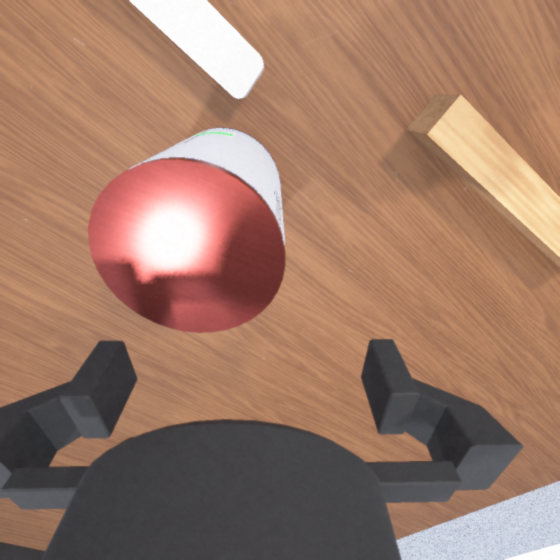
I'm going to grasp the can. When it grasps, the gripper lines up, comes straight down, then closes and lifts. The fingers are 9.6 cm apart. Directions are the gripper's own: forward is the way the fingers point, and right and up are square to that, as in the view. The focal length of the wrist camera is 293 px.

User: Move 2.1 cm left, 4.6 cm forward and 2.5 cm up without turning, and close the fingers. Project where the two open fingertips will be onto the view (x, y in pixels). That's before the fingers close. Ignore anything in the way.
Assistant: [114, 255] and [307, 255]

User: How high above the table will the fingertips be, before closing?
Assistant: 8.0 cm

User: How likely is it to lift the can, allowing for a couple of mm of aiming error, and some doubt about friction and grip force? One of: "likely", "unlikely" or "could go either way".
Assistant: likely
